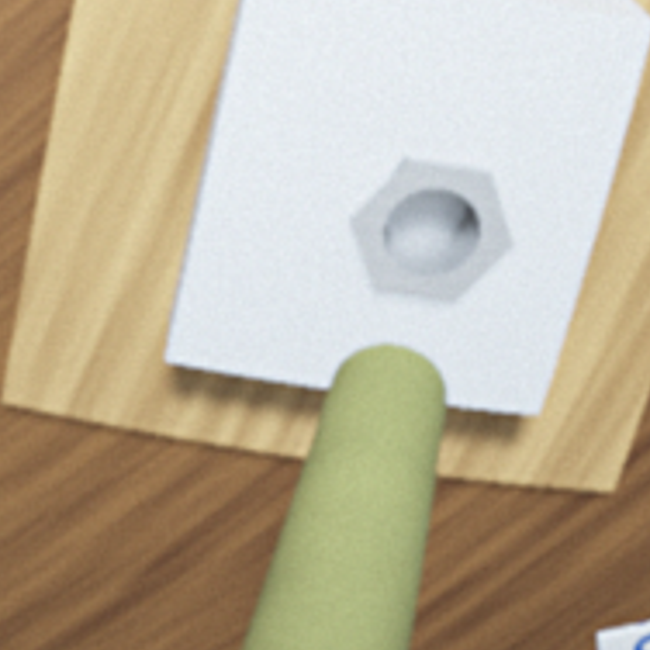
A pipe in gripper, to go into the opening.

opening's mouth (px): [432, 232]
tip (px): [388, 394]
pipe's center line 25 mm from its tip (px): [366, 488]
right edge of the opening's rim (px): [480, 220]
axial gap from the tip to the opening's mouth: 55 mm
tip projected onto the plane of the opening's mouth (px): [355, 227]

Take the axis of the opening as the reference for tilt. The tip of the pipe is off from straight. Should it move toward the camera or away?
toward

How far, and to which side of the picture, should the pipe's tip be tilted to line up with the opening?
10° to the left

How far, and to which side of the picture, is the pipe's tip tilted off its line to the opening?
10° to the right

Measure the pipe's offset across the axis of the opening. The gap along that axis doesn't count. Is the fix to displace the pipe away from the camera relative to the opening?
Yes
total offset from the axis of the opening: 13 mm
